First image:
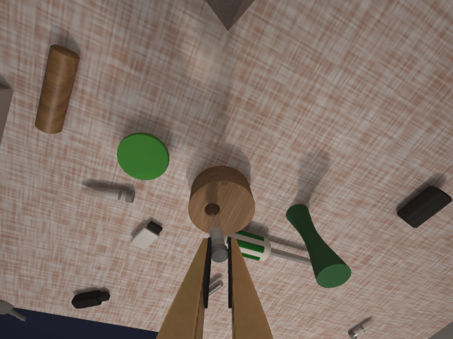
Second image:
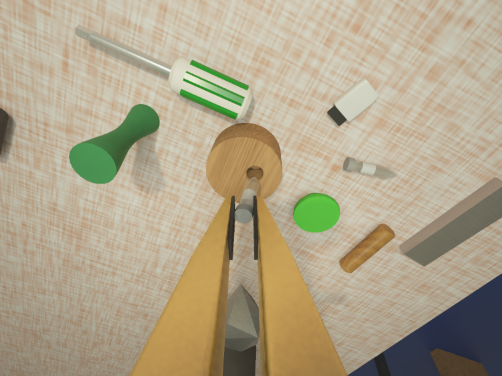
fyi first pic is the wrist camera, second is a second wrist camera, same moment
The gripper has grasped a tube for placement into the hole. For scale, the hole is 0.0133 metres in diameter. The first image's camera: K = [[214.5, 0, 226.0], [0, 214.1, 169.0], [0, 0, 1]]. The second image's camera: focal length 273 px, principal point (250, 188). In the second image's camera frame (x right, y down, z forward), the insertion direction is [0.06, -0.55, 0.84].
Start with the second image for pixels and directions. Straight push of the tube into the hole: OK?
No. Swing the tube's tail end 6.1° right, pivoting on its tip. Then push it straight in.
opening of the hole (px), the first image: (212, 210)
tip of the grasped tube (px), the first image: (212, 214)
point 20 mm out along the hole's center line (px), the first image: (212, 225)
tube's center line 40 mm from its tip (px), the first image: (218, 249)
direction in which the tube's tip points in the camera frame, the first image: [-0.17, -0.42, 0.89]
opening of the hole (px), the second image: (254, 174)
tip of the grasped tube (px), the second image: (254, 178)
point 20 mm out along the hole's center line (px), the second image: (253, 188)
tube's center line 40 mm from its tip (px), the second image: (244, 210)
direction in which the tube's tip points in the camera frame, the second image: [0.16, -0.54, 0.82]
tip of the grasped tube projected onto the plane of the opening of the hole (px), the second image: (254, 174)
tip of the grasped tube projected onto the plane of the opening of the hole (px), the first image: (212, 210)
